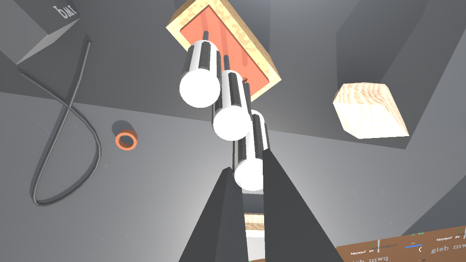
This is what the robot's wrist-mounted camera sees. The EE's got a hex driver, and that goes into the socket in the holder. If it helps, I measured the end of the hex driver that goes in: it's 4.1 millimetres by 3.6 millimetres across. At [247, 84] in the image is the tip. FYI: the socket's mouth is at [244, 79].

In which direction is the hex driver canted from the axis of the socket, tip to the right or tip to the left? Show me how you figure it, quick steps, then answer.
Tip at [247, 84]
50 mm back along its center line: [249, 113]
If it were straight, that would be at [253, 112]
The difference has a component of 4.5 px to the left
At about 1.53 px/mm, that's 4.5 / 1.53 = 2.9 mm
Its back end leans asin(2.9 / 50) = 3° that way, so its tip points to the right
Final answer: right
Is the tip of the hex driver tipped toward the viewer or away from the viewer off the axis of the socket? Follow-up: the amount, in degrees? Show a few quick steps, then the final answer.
If it were straight, the hex driver would be seen about 22° from end-on
It's seen about 22° from end-on
Its back end leans 22 - 22 = 0°
Final answer: 0°
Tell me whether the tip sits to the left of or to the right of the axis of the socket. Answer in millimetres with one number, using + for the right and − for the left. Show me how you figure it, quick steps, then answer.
Tip at [247, 84], socket at [244, 79]
Gap along the axis ≈ 6.6 mm
Pushed straight in, it lands at [246, 81]
Its miss has a component of 1.1 px to the right
Scale that way ≈ 1.25 px/mm
Offset = 1.1 / 1.25 = 0.9 mm
Final answer: 0.9
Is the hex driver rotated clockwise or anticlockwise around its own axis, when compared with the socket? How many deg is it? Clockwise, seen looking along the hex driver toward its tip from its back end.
Unclear from this view: somewhere between 23° clockwise and 25° anticlockwise. A closer look or another angle would help.
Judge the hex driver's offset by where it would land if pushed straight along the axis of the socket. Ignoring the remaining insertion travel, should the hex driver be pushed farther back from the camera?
No.
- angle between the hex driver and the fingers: 0°
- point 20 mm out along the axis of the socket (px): [246, 89]
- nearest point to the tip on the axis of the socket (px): [245, 82]
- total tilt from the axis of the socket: 3°
